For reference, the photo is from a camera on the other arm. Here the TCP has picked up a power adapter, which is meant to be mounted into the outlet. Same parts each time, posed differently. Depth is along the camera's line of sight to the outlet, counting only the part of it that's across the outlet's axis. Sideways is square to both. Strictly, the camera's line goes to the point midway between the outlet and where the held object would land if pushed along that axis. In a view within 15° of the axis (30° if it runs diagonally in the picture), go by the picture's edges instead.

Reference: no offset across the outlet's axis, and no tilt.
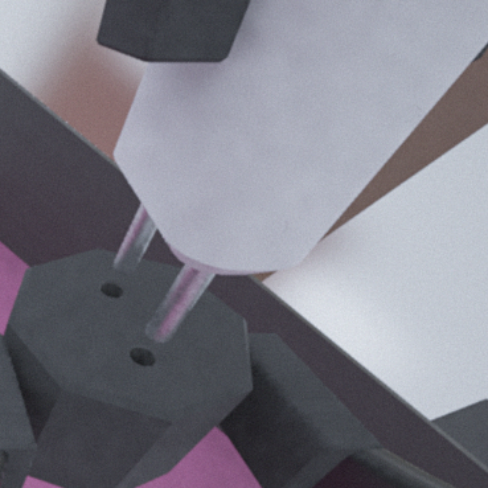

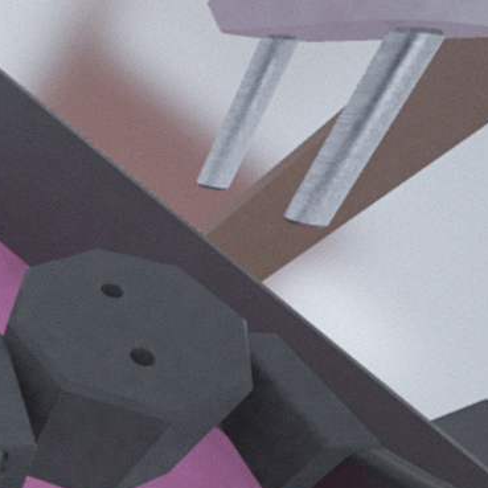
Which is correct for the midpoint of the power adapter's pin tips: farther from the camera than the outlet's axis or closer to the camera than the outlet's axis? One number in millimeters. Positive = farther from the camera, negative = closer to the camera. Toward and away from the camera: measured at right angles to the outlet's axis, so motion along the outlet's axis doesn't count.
-7.2
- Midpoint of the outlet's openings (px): x=127, y=320
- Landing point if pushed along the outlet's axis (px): x=148, y=356

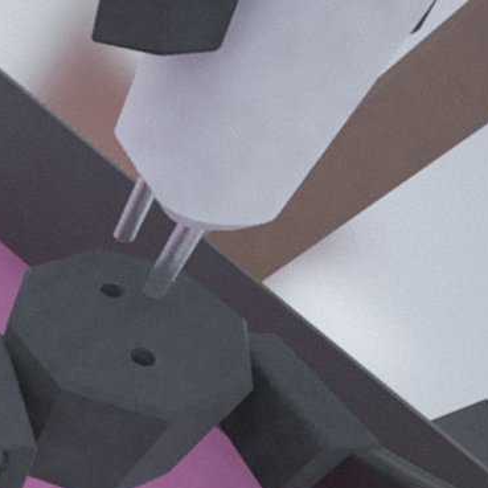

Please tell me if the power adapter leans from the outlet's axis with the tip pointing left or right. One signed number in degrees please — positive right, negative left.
0

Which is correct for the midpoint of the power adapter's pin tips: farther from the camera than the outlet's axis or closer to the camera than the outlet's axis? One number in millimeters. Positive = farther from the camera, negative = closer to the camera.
14.8
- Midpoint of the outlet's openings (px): x=127, y=320
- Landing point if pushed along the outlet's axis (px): x=130, y=275

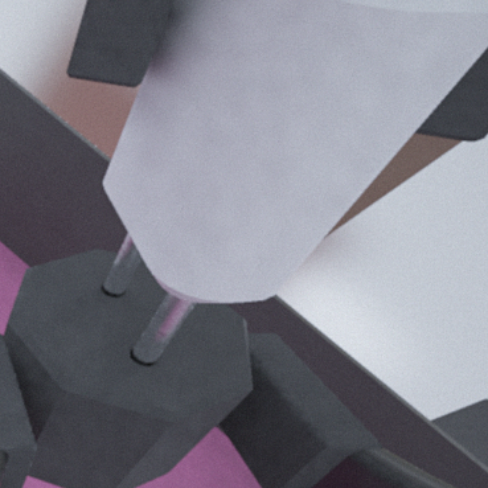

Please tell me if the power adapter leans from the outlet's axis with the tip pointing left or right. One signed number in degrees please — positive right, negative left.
0

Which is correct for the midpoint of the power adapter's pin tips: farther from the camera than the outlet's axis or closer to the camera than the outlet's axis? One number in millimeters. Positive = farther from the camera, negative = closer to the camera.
-0.1
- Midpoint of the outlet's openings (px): x=127, y=320
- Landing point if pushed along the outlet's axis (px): x=127, y=320

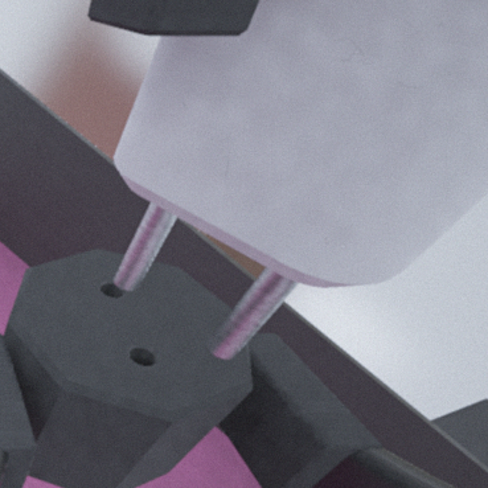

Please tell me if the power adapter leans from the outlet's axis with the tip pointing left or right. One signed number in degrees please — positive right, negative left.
0

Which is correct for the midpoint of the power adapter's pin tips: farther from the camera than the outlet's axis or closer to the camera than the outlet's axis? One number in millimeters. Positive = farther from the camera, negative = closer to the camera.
-8.0
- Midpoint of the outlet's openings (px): x=127, y=320
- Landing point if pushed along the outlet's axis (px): x=142, y=356

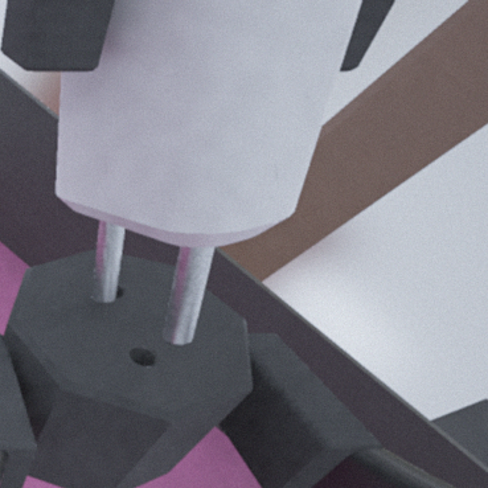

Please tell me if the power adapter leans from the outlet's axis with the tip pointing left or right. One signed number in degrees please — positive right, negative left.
18

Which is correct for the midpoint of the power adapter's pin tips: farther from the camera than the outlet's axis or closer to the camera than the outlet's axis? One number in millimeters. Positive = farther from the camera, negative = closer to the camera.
-4.8
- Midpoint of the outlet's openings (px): x=127, y=320
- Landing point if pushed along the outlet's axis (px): x=125, y=337

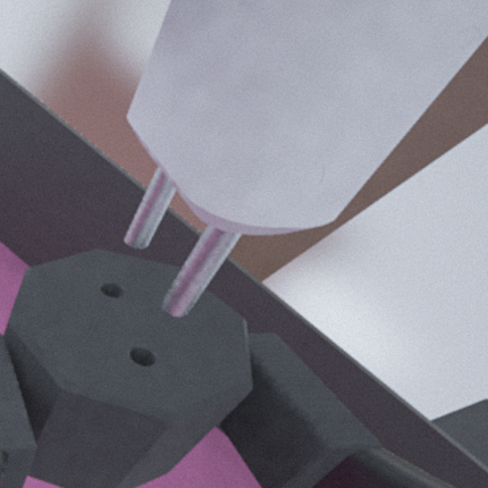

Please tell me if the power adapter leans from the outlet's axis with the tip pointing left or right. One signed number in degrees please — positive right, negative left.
0

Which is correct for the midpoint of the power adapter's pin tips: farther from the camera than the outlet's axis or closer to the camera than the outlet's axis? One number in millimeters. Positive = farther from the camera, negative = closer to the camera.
0.0
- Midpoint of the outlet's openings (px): x=127, y=320
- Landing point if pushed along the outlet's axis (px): x=127, y=320

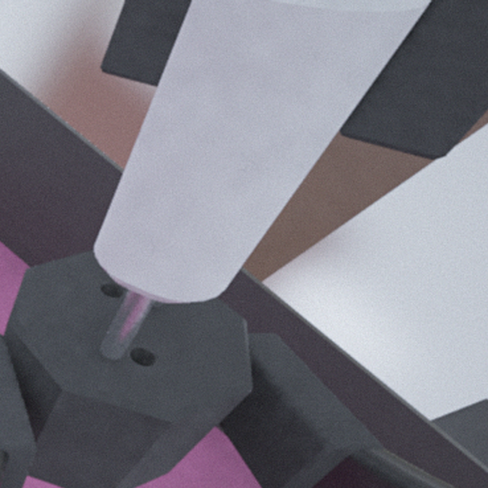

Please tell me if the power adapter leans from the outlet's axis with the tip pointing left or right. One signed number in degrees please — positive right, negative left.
1

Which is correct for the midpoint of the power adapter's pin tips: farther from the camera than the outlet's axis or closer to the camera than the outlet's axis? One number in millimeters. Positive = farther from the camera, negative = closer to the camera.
-1.4
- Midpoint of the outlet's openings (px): x=127, y=320
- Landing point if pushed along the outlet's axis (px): x=131, y=326
